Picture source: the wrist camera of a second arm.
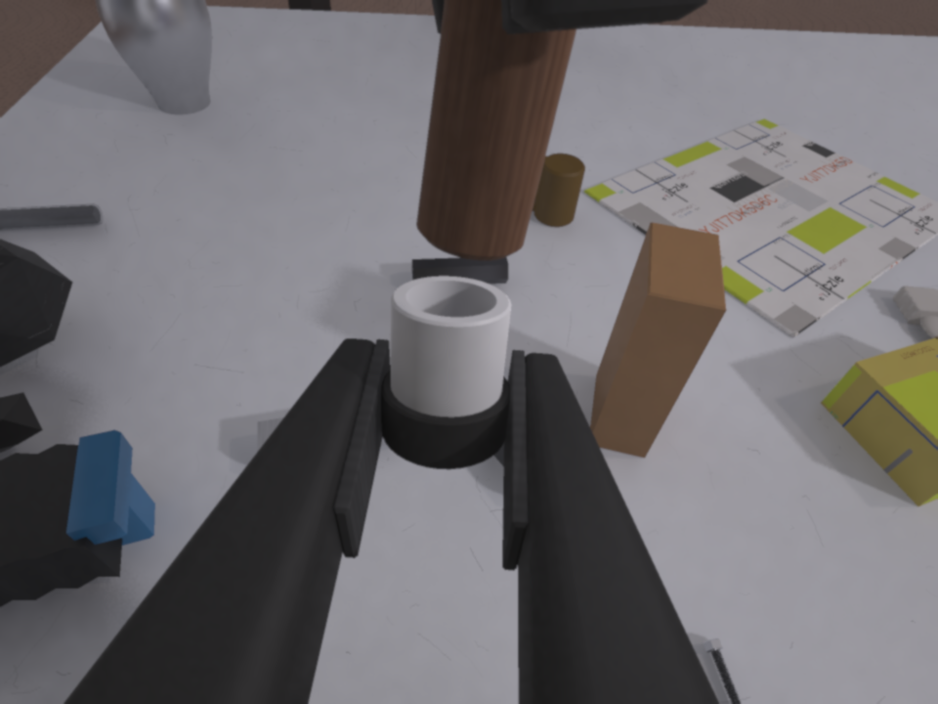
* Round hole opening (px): [451, 297]
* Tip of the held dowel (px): [469, 239]
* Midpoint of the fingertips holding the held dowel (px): [537, 32]
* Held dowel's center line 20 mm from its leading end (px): [503, 57]
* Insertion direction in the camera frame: [-0.07, 0.88, 0.48]
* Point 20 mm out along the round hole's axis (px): [459, 155]
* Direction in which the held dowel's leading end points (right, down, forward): [-0.17, 0.81, 0.56]
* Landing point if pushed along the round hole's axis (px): [462, 328]
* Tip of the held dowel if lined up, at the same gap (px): [456, 216]
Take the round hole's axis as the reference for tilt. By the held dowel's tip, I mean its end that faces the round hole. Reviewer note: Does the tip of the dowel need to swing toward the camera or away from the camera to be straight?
The tip needs to swing 6° toward the camera.
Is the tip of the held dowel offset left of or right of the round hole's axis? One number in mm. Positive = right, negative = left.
1.8
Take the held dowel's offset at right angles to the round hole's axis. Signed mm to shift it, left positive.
1.8 mm
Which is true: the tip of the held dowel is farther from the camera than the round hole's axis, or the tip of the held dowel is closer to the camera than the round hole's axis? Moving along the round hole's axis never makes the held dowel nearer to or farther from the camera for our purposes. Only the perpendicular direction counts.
Closer
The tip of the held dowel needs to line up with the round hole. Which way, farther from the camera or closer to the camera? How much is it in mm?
Farther, 9.9 mm
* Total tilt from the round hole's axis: 8°
